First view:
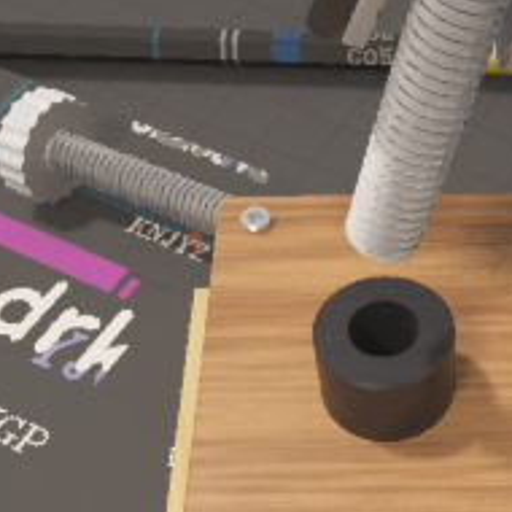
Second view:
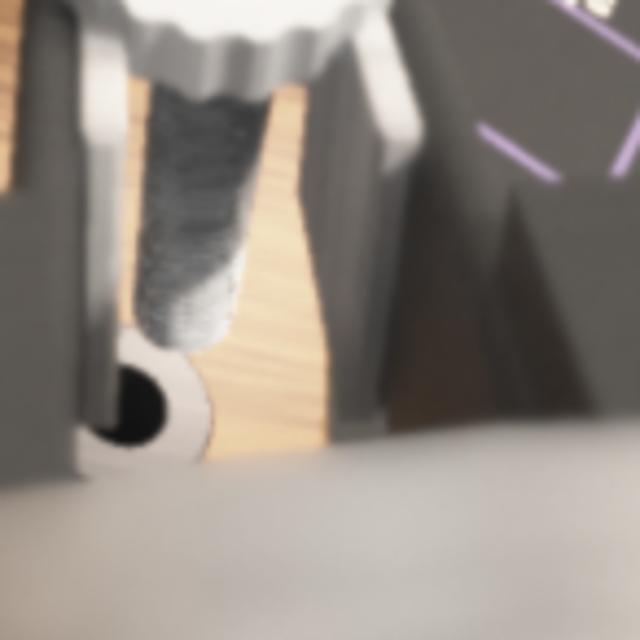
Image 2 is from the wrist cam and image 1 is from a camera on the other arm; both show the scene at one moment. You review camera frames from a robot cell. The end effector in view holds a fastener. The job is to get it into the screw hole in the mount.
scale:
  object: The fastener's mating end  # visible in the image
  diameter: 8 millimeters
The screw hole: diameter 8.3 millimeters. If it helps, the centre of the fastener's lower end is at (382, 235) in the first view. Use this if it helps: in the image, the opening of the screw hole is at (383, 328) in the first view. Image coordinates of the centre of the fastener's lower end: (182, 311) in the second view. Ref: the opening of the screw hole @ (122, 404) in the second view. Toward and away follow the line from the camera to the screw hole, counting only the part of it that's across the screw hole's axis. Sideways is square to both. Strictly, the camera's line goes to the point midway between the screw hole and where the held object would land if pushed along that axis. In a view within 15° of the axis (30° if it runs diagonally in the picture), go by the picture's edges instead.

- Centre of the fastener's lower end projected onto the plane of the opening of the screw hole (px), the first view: (389, 332)
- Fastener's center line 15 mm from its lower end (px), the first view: (419, 126)
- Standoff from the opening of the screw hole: 16.5 mm
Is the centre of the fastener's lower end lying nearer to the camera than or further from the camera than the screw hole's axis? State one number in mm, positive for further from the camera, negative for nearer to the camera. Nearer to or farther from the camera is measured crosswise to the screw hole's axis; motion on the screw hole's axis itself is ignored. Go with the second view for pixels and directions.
0.2
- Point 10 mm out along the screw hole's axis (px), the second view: (161, 355)
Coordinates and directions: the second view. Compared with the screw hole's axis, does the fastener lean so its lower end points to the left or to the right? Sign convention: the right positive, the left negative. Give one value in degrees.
13
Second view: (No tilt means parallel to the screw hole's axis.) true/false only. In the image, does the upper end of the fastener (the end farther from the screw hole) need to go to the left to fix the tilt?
false
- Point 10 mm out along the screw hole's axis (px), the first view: (378, 272)
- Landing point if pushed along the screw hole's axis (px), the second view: (115, 397)
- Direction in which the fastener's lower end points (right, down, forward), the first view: [-0.30, 0.56, 0.77]
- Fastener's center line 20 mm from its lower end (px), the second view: (200, 175)
